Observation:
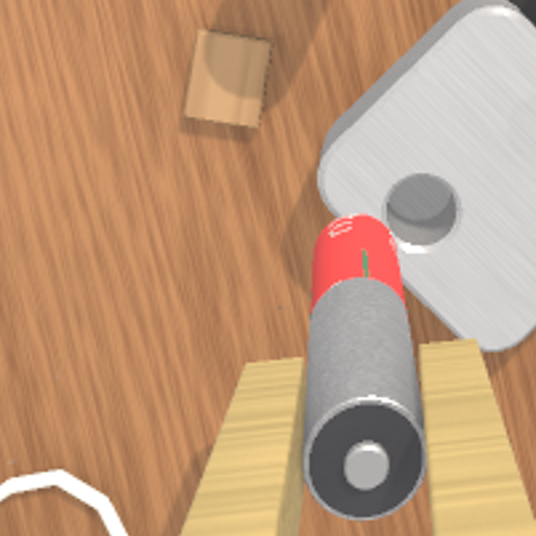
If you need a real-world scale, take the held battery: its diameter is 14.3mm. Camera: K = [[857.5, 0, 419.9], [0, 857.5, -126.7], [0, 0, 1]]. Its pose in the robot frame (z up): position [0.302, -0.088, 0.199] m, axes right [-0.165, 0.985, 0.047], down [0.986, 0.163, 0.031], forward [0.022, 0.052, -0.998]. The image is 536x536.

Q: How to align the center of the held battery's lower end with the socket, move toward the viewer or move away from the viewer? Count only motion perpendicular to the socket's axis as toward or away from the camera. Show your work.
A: Tip at [355, 254], socket at [421, 213]
Gap along the axis ≈ 36.8 mm
Pushed straight in, it lands at [360, 172]
Its miss has a component of 43.8 px toward the viewer
Scale that way ≈ 4.62 px/mm
Offset = 43.8 / 4.62 = 9.5 mm
So: Away

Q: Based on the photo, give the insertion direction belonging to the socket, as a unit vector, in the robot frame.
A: [0.00, 0.00, -1.00]

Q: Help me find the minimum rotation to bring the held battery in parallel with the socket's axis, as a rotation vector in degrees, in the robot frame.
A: [3, 1, 0]

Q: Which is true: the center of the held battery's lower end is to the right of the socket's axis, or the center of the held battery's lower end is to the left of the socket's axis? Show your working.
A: Tip at [355, 254], socket at [421, 213]
Gap along the axis ≈ 36.8 mm
Pushed straight in, it lands at [360, 172]
Its miss has a component of 60.3 px to the left
Scale that way ≈ 4.68 px/mm
Offset = 60.3 / 4.68 = 12.9 mm
So: Left

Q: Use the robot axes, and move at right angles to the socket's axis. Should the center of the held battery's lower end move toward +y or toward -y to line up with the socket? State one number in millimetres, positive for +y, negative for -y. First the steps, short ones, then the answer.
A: Move to the right ≈ 12.9 mm, along [-0.19, 0.98, 0.00]
Move away from the viewer ≈ 9.5 mm, along [0.98, 0.19, 0.00]
y: 12.9 × 0.98 + 9.5 × 0.19 = 14.4 mm
So: 14.4
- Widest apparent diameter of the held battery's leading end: 85 px
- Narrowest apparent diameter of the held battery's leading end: 81 px
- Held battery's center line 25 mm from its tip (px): [359, 336]
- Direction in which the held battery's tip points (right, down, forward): [-0.10, -0.02, 0.99]
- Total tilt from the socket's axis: 3°
